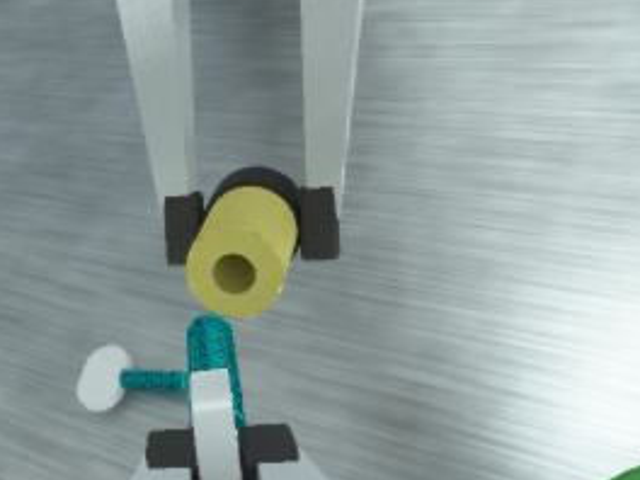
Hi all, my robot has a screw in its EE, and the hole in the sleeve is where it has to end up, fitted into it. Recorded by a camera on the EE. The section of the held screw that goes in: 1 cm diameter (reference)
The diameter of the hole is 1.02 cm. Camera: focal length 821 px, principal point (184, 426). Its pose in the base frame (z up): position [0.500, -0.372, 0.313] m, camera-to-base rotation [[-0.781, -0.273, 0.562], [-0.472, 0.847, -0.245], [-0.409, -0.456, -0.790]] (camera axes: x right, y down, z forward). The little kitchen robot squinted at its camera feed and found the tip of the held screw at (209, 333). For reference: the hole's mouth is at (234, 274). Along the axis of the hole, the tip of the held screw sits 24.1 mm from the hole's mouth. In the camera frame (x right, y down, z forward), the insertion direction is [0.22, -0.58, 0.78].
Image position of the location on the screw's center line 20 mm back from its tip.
(214, 384)

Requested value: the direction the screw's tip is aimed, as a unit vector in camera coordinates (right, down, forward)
[-0.02, -0.57, 0.82]

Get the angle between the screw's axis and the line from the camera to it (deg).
29

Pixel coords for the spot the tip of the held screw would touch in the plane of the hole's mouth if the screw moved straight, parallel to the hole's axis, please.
(229, 282)

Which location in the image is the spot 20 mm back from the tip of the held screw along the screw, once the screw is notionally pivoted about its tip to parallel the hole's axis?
(189, 385)

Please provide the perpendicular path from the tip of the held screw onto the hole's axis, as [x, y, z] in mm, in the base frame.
[-1.1, -1.4, 1.5]

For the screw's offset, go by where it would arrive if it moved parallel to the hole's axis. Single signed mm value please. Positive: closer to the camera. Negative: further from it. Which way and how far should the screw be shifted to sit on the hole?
2

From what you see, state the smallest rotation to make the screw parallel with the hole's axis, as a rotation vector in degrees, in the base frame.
[0, 7, -12]

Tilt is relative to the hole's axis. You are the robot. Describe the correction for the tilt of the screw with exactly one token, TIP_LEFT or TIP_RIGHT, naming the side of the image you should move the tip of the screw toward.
TIP_RIGHT

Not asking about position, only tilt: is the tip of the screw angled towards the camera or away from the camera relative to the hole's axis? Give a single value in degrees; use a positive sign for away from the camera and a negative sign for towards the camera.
6

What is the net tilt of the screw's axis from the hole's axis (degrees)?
14
